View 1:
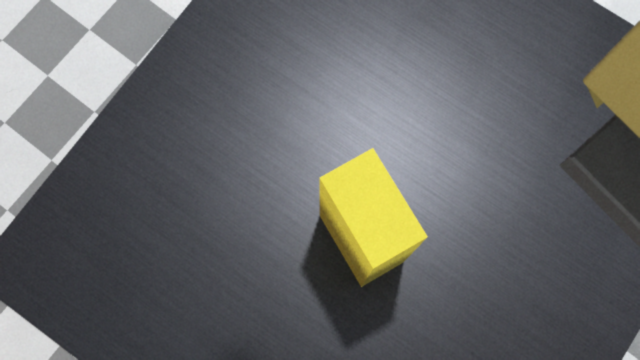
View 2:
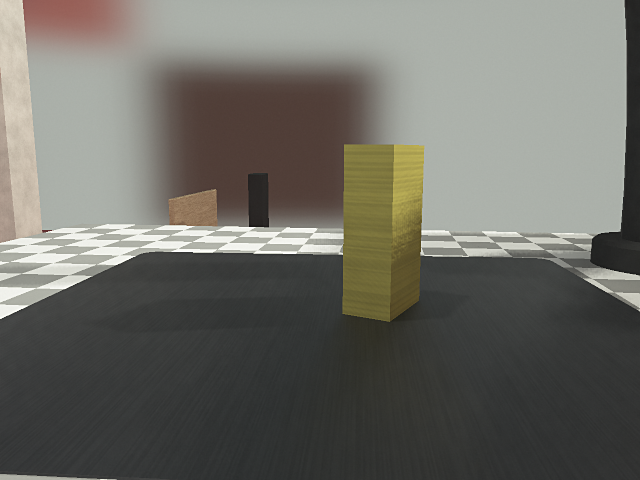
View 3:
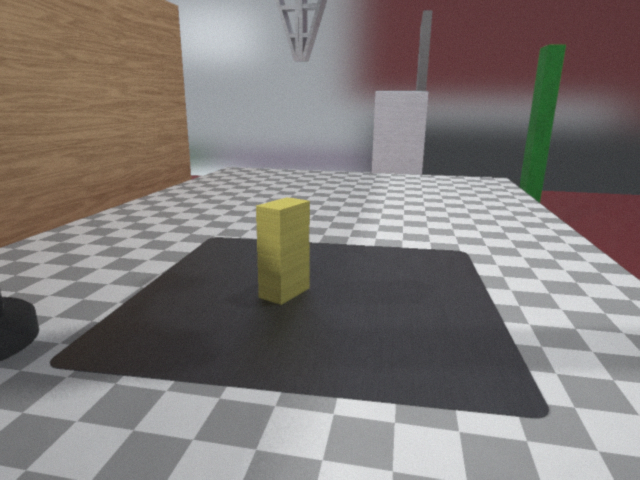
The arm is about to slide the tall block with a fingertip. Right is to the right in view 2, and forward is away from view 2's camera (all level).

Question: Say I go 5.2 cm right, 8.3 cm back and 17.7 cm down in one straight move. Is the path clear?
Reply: No.
